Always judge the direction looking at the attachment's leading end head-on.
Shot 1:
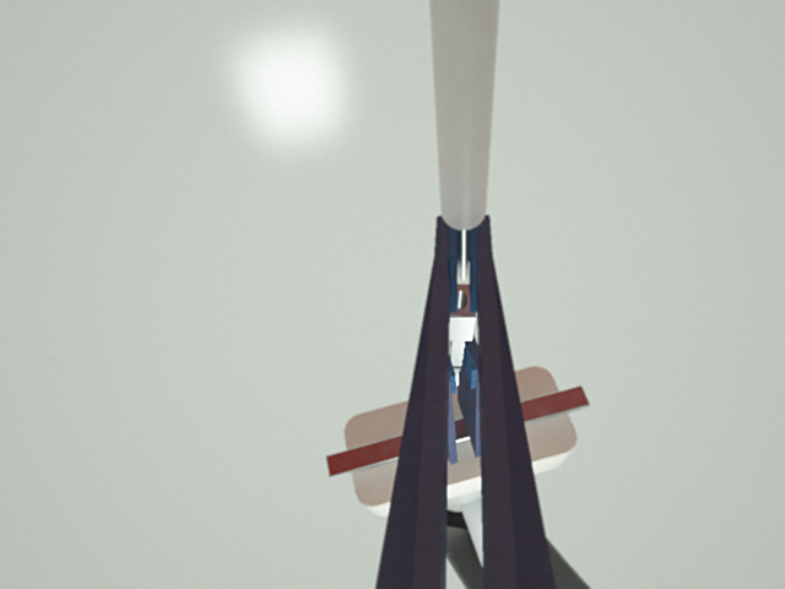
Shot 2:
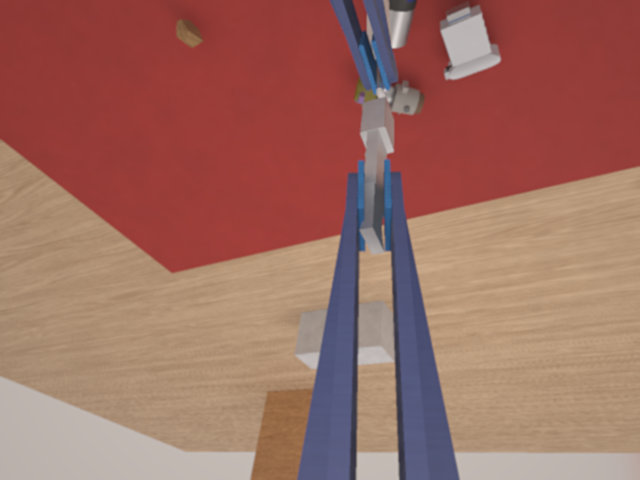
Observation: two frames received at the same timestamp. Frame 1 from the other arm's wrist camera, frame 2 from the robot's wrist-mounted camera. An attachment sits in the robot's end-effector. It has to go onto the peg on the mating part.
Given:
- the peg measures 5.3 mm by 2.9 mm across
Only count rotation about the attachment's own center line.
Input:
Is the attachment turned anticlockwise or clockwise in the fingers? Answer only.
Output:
Clockwise
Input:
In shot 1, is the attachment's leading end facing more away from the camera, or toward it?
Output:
Toward
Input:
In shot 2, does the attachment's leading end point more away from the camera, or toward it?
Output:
Away
